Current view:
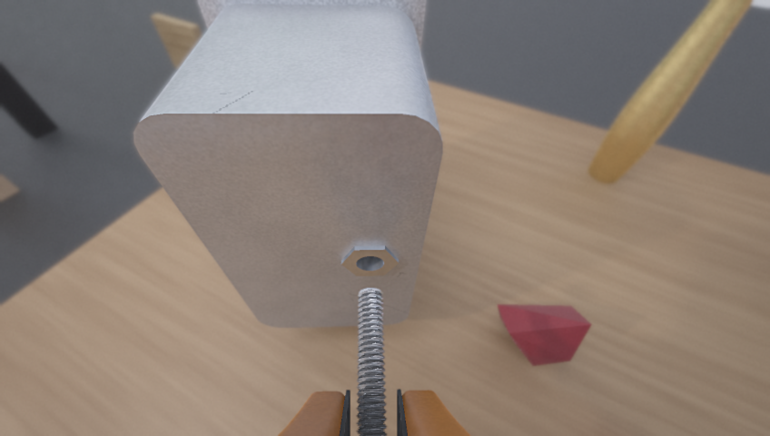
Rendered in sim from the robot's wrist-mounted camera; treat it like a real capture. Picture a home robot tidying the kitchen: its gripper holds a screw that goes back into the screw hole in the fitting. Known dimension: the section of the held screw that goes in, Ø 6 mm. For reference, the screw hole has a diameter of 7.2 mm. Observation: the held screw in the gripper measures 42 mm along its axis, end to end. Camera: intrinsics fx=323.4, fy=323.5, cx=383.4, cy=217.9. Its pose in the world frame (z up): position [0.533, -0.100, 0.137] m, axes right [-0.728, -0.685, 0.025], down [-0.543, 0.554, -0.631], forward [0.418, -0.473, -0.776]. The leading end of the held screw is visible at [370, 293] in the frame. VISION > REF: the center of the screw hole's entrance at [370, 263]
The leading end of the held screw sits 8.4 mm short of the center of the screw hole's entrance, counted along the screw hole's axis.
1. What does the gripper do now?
It's lined up and straight, so slide it straight in.
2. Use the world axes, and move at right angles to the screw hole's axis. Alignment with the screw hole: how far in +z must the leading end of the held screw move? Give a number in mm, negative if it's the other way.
-0.5
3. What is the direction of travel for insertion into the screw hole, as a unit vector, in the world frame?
[0.71, -0.70, 0.00]
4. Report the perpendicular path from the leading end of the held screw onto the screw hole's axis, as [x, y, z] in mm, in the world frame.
[0.0, 0.0, -0.5]
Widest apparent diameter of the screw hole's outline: 28 px
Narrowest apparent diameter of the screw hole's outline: 14 px
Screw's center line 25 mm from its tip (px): [371, 414]
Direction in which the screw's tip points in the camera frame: [-0.03, -0.78, 0.63]
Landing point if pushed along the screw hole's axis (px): [370, 262]
